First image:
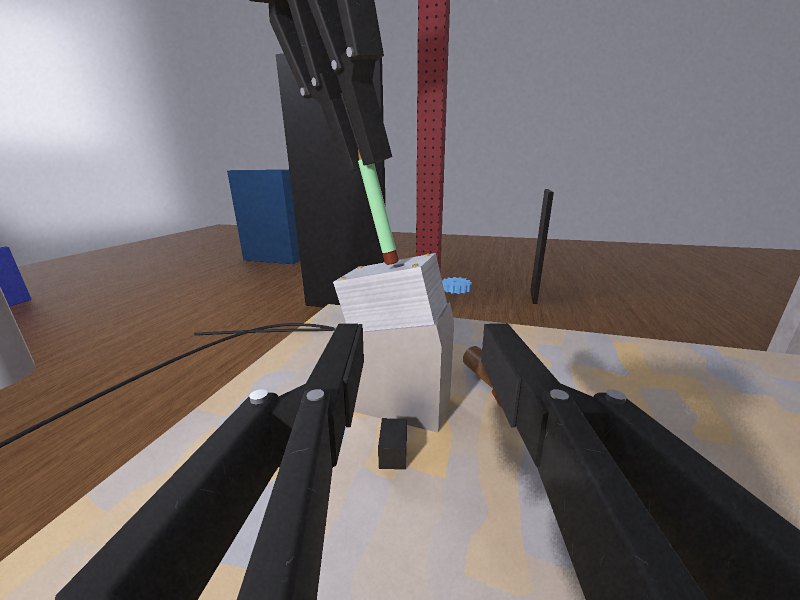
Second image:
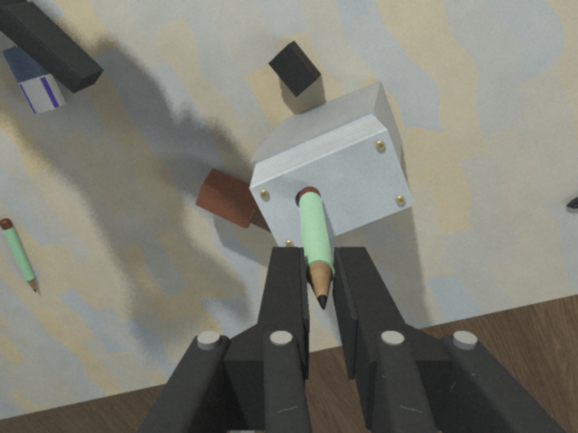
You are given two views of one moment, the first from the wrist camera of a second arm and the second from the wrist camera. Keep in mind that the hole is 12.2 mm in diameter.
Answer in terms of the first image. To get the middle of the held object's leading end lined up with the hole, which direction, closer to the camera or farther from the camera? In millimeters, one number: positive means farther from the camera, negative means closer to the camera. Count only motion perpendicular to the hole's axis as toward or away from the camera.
2.2
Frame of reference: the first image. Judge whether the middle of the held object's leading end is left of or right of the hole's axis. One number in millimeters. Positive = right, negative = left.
-3.5
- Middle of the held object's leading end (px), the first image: [392, 263]
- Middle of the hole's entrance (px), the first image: [397, 265]
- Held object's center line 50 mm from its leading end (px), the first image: [374, 193]
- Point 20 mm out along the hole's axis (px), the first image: [391, 239]
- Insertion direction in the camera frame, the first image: [0.25, 0.93, 0.28]
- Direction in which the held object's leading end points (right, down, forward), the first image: [0.24, 0.93, 0.27]
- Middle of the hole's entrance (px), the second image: [307, 201]
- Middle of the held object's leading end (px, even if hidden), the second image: [309, 195]
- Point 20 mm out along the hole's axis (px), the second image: [309, 216]
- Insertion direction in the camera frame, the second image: [0.00, -0.39, 0.92]
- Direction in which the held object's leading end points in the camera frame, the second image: [0.00, -0.39, 0.92]
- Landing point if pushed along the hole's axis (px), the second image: [309, 193]
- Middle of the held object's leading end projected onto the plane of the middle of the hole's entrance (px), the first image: [393, 267]
